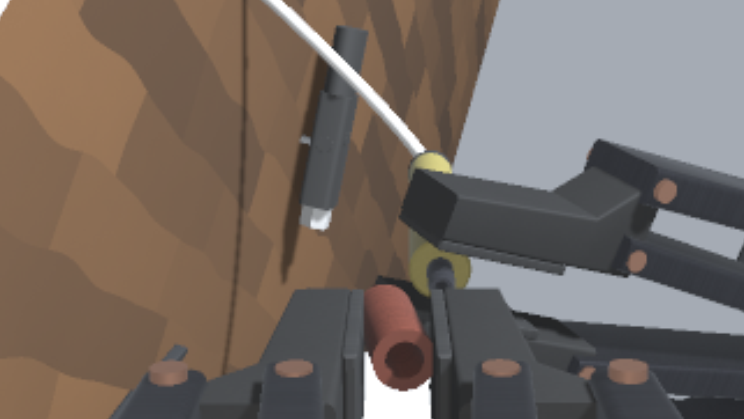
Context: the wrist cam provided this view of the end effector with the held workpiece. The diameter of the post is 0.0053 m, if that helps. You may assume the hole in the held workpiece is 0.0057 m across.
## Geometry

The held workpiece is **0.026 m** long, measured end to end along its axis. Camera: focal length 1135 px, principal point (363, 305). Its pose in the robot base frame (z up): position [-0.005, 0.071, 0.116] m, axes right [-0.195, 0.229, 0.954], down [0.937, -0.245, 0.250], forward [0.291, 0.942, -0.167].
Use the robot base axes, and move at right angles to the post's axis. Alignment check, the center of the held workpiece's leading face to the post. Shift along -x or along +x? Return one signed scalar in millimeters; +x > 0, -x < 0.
-0.1
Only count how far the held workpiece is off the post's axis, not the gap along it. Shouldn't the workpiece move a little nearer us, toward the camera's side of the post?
No
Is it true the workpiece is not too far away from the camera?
Yes
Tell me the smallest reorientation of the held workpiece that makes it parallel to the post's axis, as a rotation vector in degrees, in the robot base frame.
[7, 1, 3]
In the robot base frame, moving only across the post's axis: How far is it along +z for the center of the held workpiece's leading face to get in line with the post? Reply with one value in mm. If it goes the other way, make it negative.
+10.3
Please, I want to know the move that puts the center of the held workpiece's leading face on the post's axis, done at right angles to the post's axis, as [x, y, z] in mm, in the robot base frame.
[-0.1, 2.1, 10.3]
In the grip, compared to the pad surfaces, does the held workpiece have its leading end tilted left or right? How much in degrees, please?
Left, 7°
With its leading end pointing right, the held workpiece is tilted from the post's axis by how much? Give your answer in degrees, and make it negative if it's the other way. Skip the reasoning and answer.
-8
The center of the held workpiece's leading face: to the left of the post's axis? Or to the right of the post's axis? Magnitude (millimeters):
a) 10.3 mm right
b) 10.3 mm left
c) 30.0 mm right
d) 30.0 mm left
b
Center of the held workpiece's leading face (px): (383, 311)
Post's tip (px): (441, 288)
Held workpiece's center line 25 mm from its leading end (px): (403, 357)
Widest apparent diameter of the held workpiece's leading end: 56 px
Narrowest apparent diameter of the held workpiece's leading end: 53 px
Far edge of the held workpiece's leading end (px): (384, 338)
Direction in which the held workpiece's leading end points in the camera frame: [-0.10, -0.27, 0.96]
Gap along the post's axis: 21.2 mm
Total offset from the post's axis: 10.6 mm
